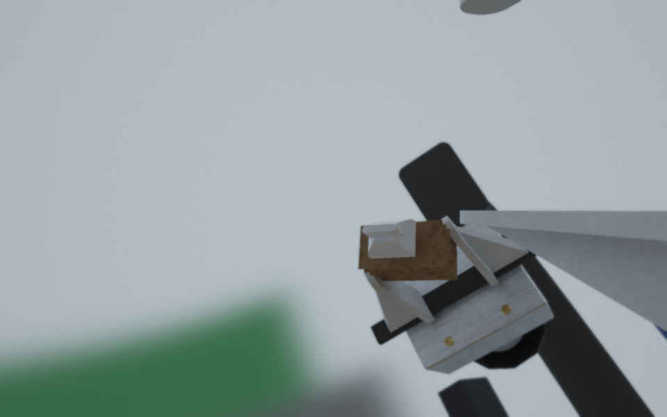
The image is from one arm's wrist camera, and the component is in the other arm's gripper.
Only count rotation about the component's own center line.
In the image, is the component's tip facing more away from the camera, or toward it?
Toward
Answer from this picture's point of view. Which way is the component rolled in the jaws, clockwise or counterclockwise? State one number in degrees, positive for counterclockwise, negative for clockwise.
-30
